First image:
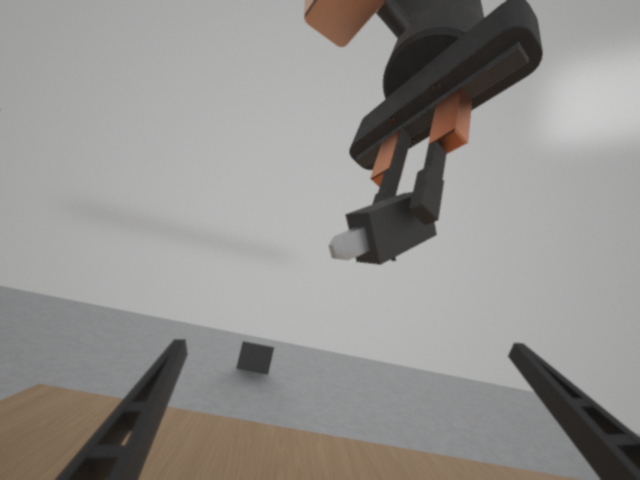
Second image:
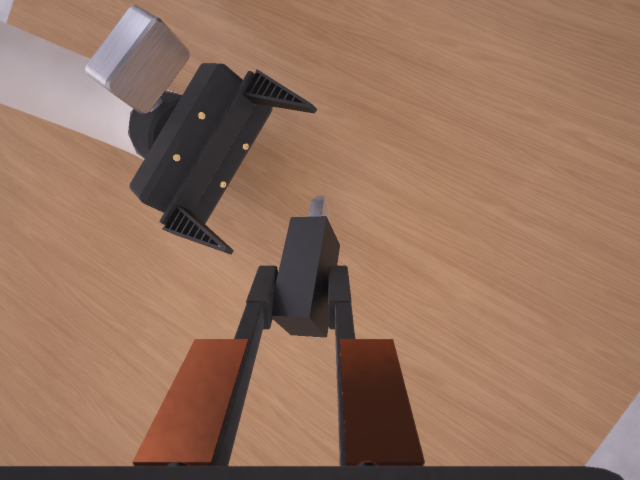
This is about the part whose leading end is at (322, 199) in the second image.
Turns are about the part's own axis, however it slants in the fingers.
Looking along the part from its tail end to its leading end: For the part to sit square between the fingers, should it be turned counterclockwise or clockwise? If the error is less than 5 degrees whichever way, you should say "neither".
Clockwise

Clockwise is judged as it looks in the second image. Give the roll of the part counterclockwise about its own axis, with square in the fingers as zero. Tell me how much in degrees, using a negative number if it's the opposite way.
15

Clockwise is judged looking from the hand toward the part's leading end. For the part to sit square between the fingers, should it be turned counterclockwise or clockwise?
Clockwise
